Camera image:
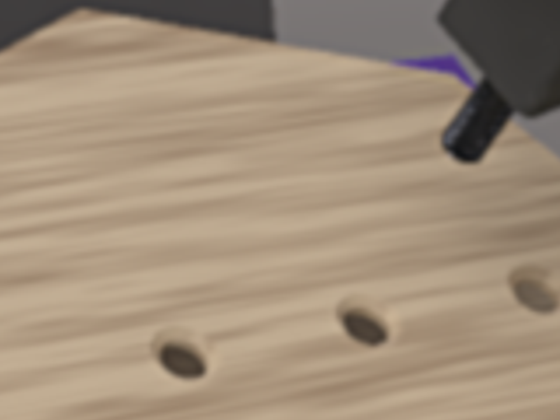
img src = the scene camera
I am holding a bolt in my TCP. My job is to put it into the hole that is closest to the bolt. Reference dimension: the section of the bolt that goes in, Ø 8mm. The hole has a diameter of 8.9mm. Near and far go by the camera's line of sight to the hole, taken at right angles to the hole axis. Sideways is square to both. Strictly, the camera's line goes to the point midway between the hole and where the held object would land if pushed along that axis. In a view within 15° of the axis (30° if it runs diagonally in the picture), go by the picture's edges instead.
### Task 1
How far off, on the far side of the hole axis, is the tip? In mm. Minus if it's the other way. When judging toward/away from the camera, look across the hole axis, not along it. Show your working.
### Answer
Tip at [461, 147], hole at [369, 320]
Gap along the axis ≈ 42.7 mm
Pushed straight in, it lands at [372, 323]
Its miss has a component of 1.3 px closer to the camera
Scale that way ≈ 3.83 px/mm
Offset = 1.3 / 3.83 = 0.3 mm
Final answer: -0.3
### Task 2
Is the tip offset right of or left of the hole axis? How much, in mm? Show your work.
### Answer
Tip at [461, 147], hole at [369, 320]
Gap along the axis ≈ 42.7 mm
Pushed straight in, it lands at [372, 323]
Its miss has a component of 3.4 px right
Scale that way ≈ 5.74 px/mm
Offset = 3.4 / 5.74 = 0.6 mm
Final answer: Right, 0.6 mm
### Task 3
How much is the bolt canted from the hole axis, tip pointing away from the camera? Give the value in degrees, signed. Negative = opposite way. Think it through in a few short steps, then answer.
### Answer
Tip at [461, 147]
10 mm back along its center line: [489, 108]
If it were straight, that would be at [484, 102]
The difference has a component of 2.6 px closer to the camera
At about 3.8 px/mm, that's 2.6 / 3.8 = 0.7 mm
Its back end leans asin(0.7 / 10) = 4° that way, so its tip points farther from the camera
Final answer: +4
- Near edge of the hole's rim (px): [361, 335]
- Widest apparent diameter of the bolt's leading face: 47 px
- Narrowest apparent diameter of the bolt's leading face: 31 px
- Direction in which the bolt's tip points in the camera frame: [-0.34, 0.51, 0.79]
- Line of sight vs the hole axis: 48°
